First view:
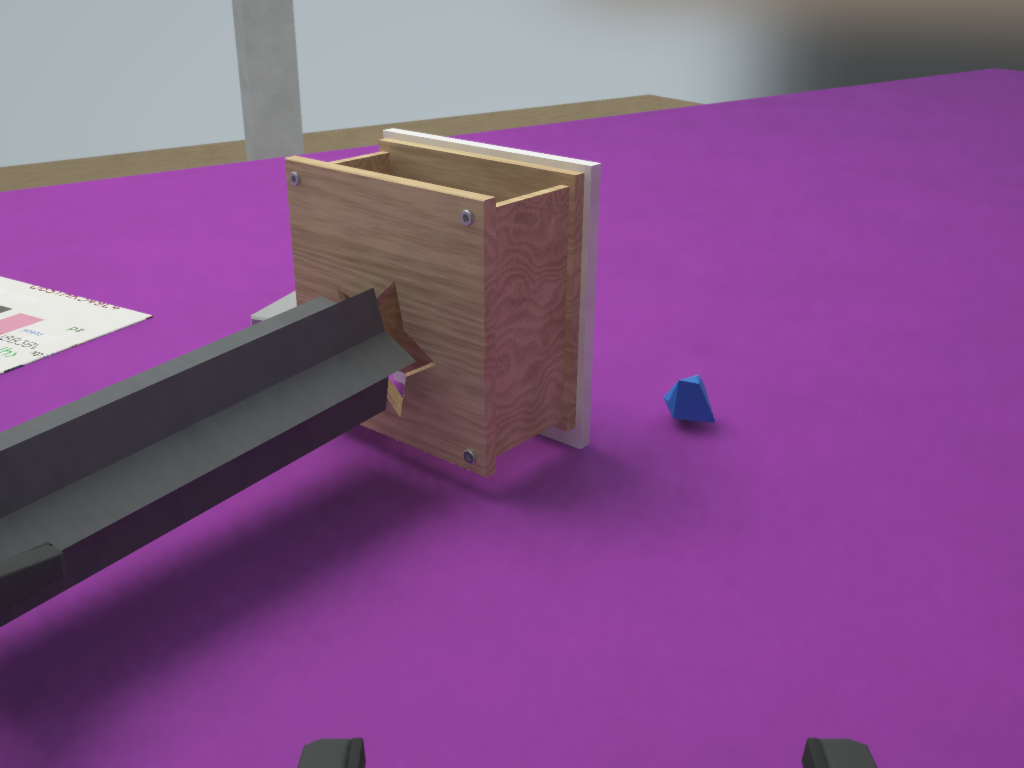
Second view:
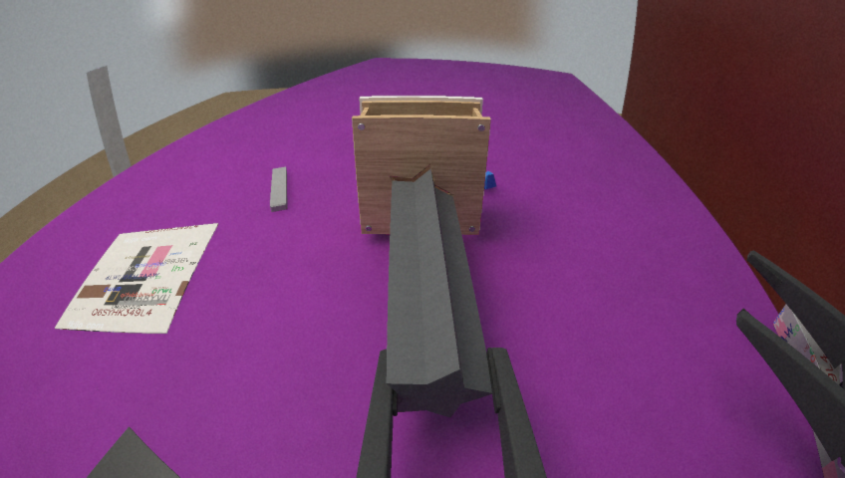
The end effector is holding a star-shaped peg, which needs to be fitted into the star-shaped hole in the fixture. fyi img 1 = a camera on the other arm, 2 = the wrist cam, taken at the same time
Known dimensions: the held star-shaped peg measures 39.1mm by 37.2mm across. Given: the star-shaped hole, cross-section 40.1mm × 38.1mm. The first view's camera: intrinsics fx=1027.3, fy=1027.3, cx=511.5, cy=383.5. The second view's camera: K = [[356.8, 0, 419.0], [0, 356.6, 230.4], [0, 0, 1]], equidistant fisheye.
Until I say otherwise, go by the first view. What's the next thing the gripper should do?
Swing the star-shaped peg's rear end 4° up in the image, pivoting on its leading end. Move the star-shaped peg 2 mm down in the image and 2 mm farther from the camera. Then slide it straight in.
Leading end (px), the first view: x=364, y=345
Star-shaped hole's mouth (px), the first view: x=381, y=345
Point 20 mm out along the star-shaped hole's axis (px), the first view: x=330, y=364
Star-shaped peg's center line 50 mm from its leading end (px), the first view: x=229, y=411
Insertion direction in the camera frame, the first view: [0.64, -0.31, 0.71]
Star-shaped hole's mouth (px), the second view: x=418, y=195
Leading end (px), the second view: x=419, y=197
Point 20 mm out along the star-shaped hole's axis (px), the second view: x=418, y=211
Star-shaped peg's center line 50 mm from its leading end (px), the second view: x=424, y=249
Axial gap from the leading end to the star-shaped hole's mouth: 7 mm
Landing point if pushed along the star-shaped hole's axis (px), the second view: x=419, y=191
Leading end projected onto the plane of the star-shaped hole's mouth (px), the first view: x=382, y=338
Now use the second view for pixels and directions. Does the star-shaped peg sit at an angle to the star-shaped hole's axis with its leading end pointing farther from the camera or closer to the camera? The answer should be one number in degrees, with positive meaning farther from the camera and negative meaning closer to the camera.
-3
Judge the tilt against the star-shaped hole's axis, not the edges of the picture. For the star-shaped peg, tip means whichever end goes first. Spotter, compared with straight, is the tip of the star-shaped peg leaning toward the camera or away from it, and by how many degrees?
Toward the camera, 3°
